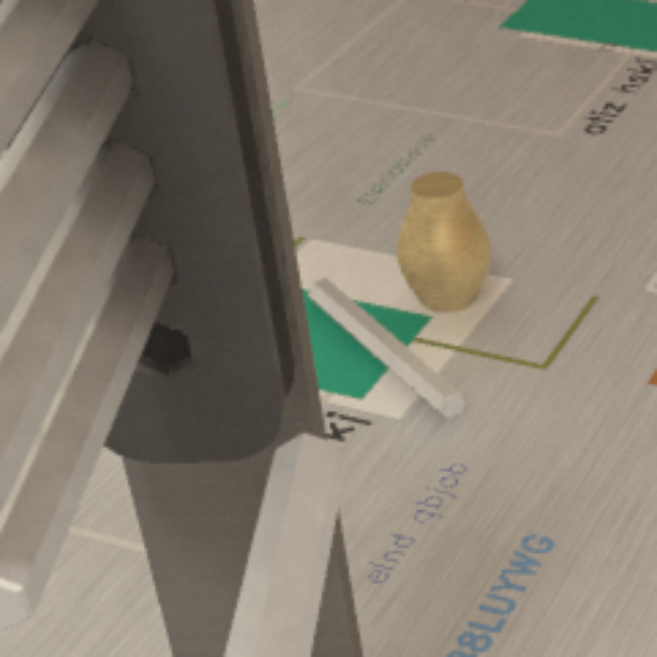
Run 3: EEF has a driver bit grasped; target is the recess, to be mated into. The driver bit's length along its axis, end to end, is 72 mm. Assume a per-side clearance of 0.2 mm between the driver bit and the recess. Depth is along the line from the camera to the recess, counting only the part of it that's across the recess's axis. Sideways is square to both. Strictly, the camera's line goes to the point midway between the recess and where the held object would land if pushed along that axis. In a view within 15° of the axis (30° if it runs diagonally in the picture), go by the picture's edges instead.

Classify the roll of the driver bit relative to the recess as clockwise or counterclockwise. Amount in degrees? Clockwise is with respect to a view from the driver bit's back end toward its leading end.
counterclockwise, 3°

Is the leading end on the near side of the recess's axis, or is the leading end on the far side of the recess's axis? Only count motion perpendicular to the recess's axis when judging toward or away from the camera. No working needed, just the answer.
near side

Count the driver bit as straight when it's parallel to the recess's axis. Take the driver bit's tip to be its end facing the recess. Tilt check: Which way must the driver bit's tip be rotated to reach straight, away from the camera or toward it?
The tip must be rotated 3° toward the camera.

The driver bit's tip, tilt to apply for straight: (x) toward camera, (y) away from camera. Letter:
x
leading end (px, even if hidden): [310, 458]
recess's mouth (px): [160, 351]
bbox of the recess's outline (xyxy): [129, 326, 191, 376]
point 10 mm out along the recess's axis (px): [142, 397]
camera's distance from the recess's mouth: 24.0 cm
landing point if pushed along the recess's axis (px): [352, 291]
